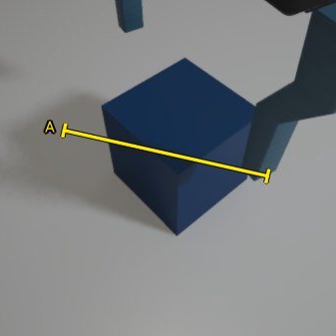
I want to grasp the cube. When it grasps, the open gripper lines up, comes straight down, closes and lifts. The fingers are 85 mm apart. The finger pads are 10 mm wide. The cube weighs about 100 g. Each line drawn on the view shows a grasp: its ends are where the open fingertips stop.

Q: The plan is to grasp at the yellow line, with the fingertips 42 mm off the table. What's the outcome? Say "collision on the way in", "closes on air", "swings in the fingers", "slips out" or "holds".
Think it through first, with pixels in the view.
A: Open fingertips: (64, 130) and (267, 176)
Way in: clear.
The fingers overlap it by 6 mm from their tips.
They meet a corner or a slope.
That's too steep for friction to hold.
Answer: slips out
